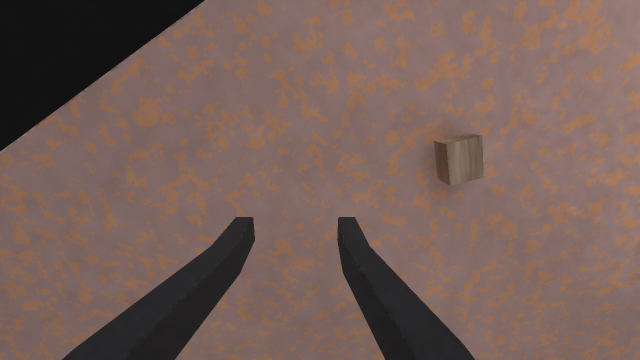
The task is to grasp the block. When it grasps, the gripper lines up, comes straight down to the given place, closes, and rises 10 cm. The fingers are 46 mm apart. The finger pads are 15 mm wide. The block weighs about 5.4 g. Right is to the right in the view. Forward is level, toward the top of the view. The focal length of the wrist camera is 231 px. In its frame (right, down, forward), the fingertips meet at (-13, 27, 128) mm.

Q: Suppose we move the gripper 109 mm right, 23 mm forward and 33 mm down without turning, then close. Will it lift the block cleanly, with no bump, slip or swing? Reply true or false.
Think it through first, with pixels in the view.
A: Open fingertips: (429, 171) and (497, 171)
Their height above the table: 7 mm
Way in: clear.
The fingers overlap it by 8 mm from their tips.
Width at the pads: 24 mm
Once gripped, the pads press on it about 5° from head-on.
Weight: about 5.4 g
Center of mass: (458, 158), 9 mm horizontally from the middle of where it's gripped
The pads can hold that.
Answer: true

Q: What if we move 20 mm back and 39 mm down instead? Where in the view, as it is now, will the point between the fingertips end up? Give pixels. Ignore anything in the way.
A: (301, 226)

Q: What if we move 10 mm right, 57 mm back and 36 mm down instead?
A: (315, 270)

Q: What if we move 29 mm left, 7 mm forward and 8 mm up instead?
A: (238, 225)

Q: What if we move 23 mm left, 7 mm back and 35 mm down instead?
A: (268, 213)

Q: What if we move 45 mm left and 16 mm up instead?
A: (199, 246)

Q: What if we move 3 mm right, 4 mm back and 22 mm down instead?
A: (303, 218)

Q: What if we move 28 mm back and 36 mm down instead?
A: (301, 237)
